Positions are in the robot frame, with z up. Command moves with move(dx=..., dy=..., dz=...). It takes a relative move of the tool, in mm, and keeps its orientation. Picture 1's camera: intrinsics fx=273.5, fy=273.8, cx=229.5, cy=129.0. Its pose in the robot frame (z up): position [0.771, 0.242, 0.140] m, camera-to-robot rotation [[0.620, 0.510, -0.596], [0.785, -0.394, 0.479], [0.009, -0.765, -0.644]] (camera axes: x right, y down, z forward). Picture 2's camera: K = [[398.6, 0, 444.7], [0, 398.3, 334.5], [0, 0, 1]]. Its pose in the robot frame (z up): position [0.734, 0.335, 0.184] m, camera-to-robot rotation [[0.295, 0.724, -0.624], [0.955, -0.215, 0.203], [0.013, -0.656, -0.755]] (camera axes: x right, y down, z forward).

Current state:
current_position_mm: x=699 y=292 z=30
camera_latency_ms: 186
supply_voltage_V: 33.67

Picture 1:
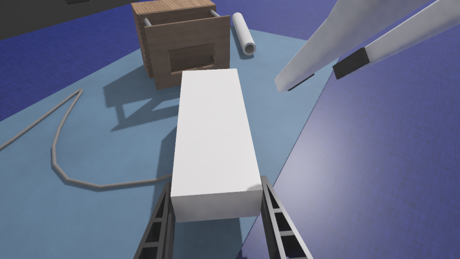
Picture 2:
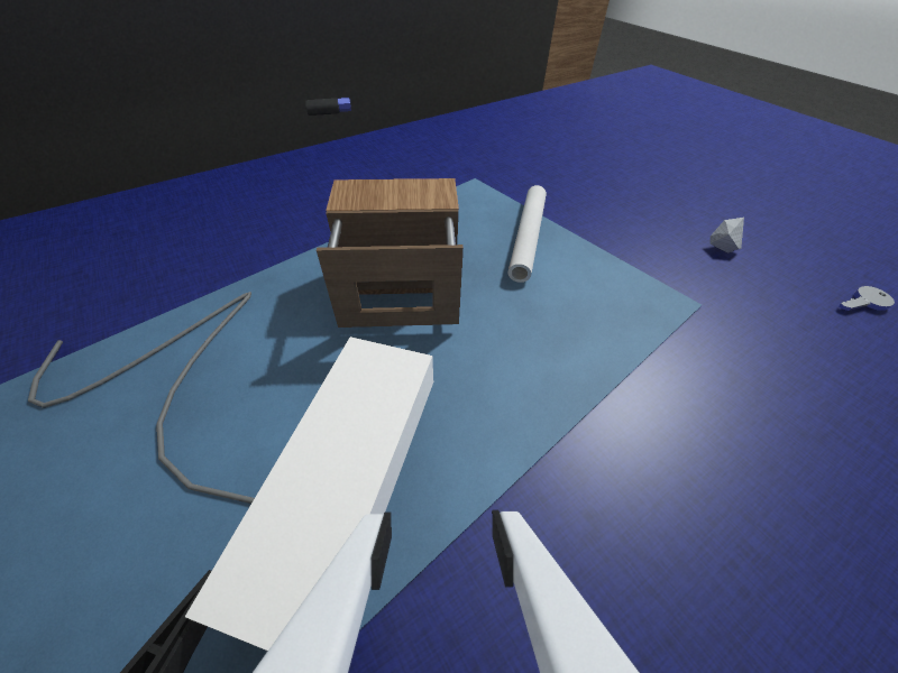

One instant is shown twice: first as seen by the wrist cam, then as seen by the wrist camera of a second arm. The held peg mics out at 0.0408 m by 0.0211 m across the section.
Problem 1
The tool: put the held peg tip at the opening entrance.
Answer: move(dx=-43, dy=11, dz=0)
